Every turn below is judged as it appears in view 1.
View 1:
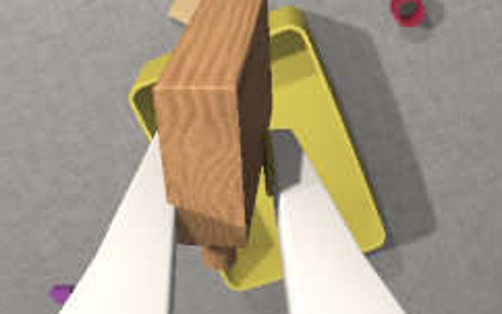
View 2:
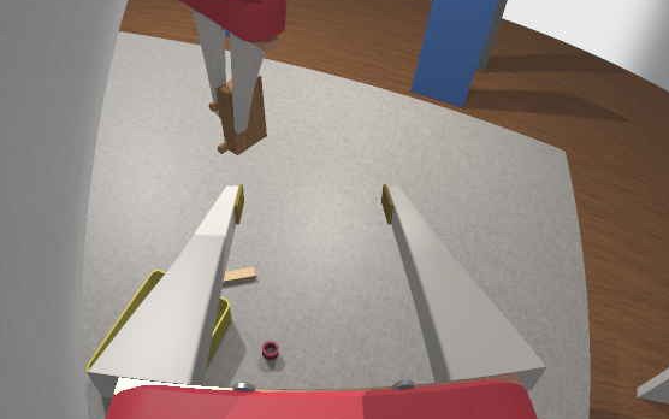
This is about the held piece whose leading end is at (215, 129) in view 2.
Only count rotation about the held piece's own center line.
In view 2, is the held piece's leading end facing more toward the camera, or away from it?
Toward
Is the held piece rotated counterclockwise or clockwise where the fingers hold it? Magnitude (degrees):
10° clockwise
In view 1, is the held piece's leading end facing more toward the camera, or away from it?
Away
